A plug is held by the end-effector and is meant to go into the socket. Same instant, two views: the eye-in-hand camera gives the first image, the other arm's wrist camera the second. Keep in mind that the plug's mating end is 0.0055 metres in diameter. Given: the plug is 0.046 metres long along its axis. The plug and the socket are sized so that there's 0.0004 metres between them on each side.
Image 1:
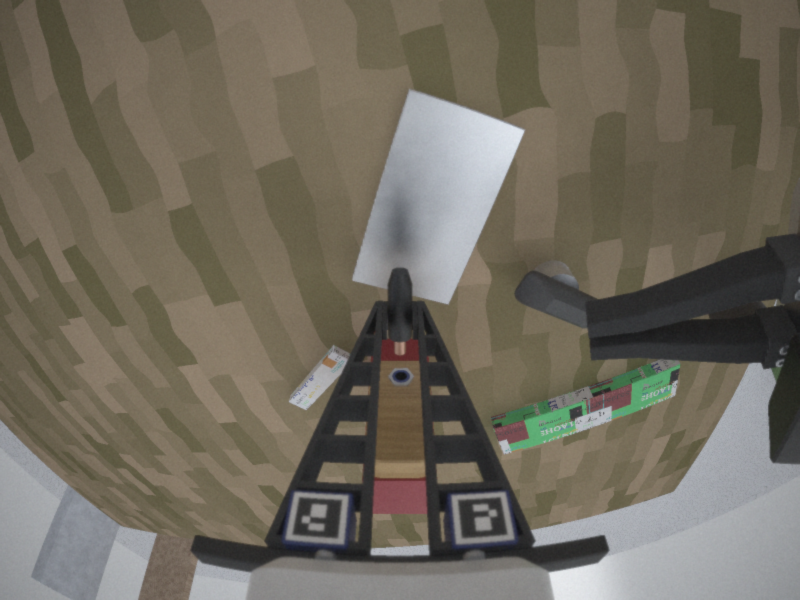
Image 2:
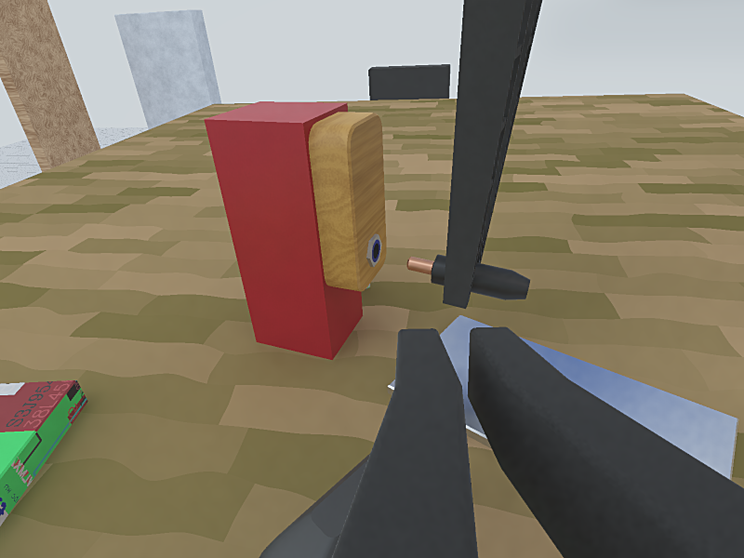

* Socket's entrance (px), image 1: (401, 376)
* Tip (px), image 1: (400, 352)
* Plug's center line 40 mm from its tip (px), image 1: (400, 283)
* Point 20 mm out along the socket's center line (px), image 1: (401, 348)
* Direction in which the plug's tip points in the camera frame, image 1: [0.00, 0.86, 0.52]
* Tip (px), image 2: (408, 262)
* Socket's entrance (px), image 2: (376, 250)
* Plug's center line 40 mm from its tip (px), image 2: (510, 285)
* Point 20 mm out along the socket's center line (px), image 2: (424, 257)
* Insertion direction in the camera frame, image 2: [-0.93, -0.15, 0.34]
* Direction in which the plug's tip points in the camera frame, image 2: [-0.93, -0.22, 0.29]
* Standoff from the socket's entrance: 13.3 mm
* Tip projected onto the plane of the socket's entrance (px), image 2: (377, 258)
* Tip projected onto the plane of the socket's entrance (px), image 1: (400, 371)
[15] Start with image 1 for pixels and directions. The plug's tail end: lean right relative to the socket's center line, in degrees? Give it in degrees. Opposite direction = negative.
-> 0
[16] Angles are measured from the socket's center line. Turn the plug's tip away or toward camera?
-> away
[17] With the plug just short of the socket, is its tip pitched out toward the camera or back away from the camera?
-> Out toward the camera
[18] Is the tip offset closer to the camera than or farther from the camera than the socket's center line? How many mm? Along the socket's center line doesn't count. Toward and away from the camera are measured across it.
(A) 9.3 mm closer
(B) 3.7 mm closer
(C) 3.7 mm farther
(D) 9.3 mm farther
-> C
